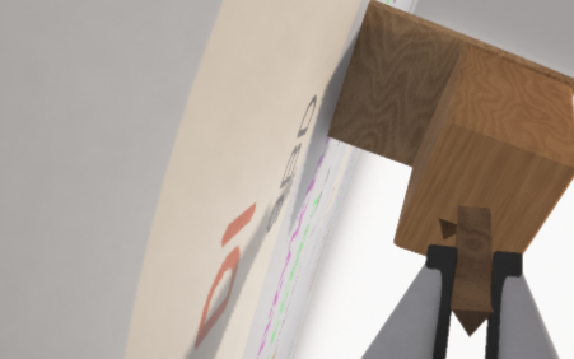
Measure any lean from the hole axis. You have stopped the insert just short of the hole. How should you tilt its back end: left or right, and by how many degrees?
Left, 2°

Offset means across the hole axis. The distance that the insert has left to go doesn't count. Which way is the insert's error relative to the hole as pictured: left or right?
Right

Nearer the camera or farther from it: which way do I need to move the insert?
Farther from it.

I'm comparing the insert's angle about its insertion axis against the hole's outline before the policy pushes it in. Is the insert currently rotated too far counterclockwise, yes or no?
Yes.

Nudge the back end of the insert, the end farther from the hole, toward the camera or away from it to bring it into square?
Away from it
